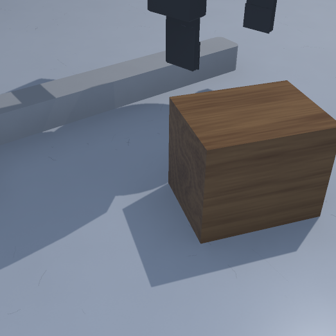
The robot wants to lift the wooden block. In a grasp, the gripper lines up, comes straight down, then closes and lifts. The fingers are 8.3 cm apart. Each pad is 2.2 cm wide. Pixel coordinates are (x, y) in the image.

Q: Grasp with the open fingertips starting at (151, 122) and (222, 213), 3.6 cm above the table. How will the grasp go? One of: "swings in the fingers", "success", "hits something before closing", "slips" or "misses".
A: success
